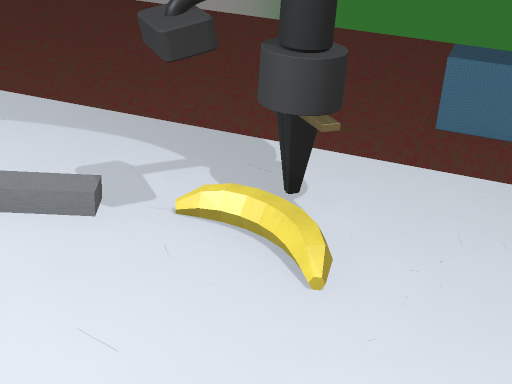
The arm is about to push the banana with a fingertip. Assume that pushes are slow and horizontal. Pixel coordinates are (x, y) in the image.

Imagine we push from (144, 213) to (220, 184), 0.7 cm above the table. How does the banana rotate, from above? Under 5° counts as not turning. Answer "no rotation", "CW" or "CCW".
CW
